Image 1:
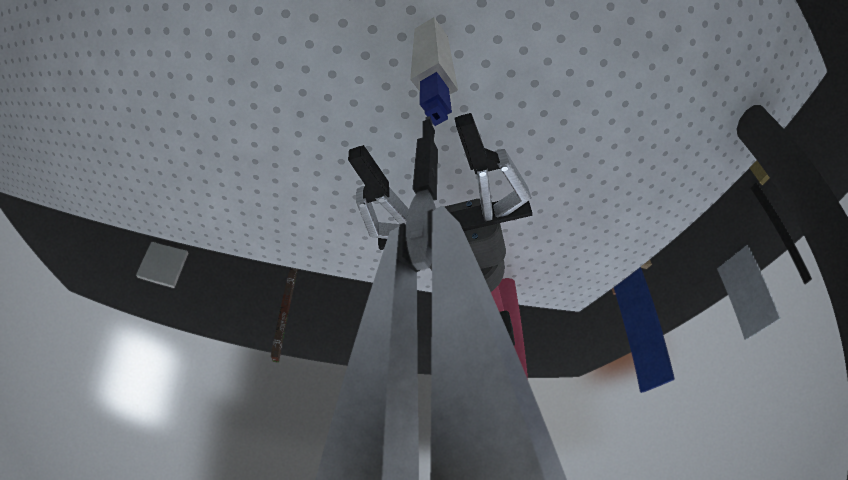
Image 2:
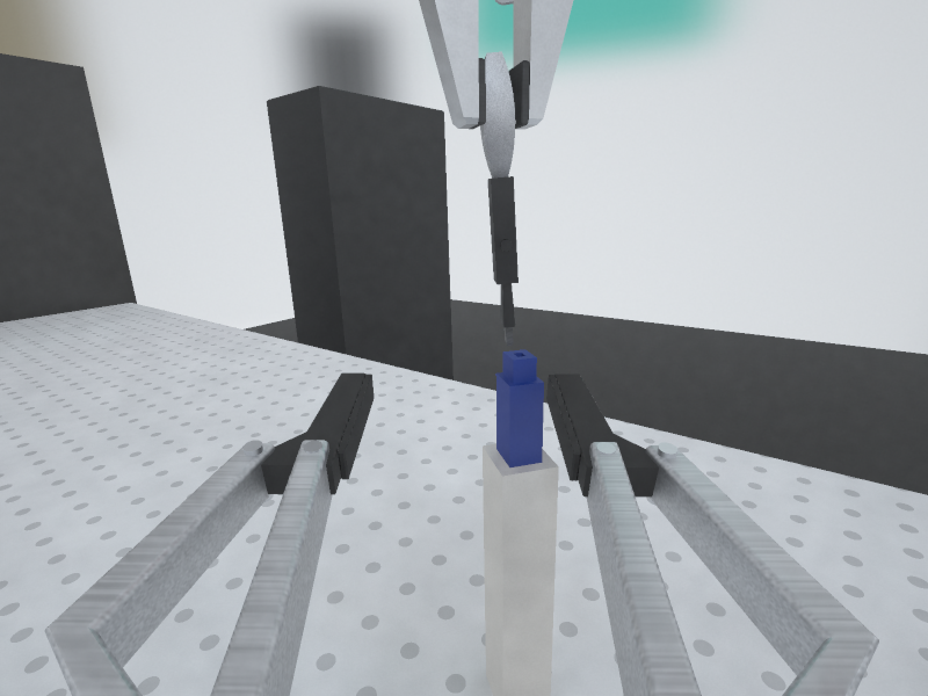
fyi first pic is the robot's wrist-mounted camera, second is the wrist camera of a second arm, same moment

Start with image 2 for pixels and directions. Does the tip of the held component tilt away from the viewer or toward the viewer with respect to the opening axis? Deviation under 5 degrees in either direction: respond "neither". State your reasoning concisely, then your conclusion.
If it were straight, the held component would be seen about 74° from end-on
It's seen about 72° from end-on
Its tail end leans 74 - 72 = 2° toward the viewer, so its tip points away from the viewer
Answer: neither
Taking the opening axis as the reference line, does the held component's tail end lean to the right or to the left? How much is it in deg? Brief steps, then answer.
Tip at [509, 344]
50 mm back along its center line: [501, 197]
If it were straight, that would be at [509, 196]
The difference has a component of 8.2 px to the left
At about 3.12 px/mm, that's 8.2 / 3.12 = 2.6 mm
Its tail end leans asin(2.6 / 50) = 3° that way, so its tip points to the right
Answer: 3 degrees left
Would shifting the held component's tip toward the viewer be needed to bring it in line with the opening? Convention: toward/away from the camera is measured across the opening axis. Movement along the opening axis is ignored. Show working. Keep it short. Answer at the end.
Image 2: tip at [509, 344], opening at [519, 354]
Image 1: tip at [429, 118], opening at [436, 116]
Let g be the gap along the axis, d the offset away from image 2's camera, and s the offset to the right in image 2
s ≈ -3.7 mm
In image 2 it looks 3.5 mm out along the axis: 0.95 g + 0.3 d = 3.5
In image 1 it looks 0.8 mm out along the axis: 0.52 g - 0.84 d - 0.13 s = 0.8
Solving: g = 3.2 mm, d = 1.6 mm
Answer: yes
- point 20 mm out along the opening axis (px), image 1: [437, 137]
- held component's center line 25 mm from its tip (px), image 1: [427, 147]
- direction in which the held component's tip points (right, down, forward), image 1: [0.04, -0.82, 0.57]
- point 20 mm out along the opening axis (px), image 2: [520, 298]
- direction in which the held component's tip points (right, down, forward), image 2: [0.09, 0.94, 0.32]
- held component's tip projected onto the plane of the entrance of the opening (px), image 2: [509, 353]
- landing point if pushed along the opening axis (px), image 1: [429, 115]
